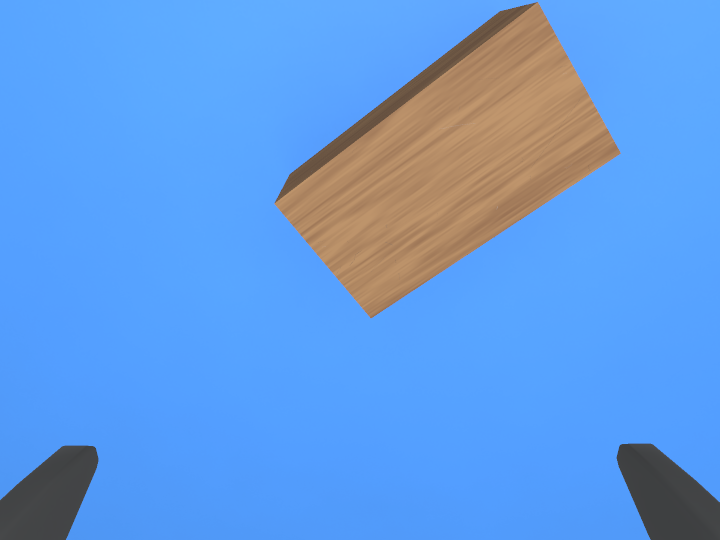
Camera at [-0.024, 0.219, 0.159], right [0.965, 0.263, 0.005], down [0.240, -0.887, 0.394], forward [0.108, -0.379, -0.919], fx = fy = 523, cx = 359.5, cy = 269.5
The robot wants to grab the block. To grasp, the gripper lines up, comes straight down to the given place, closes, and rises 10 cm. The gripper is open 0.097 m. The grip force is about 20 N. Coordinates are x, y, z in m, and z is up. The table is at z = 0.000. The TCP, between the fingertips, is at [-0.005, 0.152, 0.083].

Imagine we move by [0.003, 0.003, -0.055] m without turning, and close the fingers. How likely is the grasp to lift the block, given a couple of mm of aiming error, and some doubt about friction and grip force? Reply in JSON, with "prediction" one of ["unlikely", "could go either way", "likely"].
{"prediction": "unlikely"}
